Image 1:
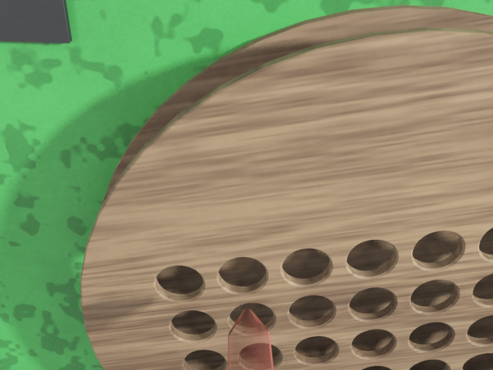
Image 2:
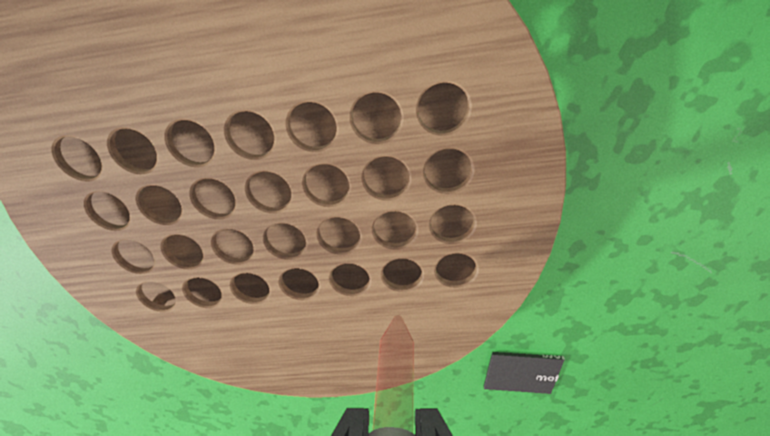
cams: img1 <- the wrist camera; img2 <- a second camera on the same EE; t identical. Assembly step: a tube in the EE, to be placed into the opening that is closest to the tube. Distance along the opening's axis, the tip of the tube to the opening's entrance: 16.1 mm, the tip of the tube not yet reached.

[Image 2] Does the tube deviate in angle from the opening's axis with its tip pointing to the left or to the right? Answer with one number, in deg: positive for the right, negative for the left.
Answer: 0.7

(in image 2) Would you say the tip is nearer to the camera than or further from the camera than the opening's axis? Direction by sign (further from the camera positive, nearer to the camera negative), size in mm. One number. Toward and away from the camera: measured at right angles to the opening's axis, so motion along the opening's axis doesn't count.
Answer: 3.3

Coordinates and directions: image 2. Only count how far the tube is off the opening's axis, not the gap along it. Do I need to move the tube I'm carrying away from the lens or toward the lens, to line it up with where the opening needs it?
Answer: I need to move it toward the lens.

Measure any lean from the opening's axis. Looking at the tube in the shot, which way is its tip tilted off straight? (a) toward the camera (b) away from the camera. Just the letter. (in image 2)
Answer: a

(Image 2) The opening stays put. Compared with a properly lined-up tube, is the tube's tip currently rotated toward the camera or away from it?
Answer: The tip is rotated 8.1° toward the camera.

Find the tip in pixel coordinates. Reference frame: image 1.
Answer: [247, 312]

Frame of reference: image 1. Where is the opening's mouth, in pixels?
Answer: [242, 276]

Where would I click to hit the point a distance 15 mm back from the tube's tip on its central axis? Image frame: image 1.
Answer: [250, 358]

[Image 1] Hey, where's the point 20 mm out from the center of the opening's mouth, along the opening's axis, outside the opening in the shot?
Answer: [243, 334]

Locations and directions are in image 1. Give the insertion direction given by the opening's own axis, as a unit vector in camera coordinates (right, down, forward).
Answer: [-0.02, -0.55, 0.83]

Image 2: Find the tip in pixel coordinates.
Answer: [398, 317]

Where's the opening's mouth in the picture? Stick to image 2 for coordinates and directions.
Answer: [402, 275]

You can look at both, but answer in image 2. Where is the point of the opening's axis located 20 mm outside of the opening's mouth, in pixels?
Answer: [401, 319]

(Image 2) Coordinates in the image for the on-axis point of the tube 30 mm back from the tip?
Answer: [393, 418]

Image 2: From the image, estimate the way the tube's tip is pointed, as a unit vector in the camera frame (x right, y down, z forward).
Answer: [0.06, -0.62, 0.78]

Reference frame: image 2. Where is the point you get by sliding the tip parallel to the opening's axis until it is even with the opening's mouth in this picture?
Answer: [399, 283]

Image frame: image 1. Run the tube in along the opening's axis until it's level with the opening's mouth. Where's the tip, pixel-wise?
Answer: [246, 267]
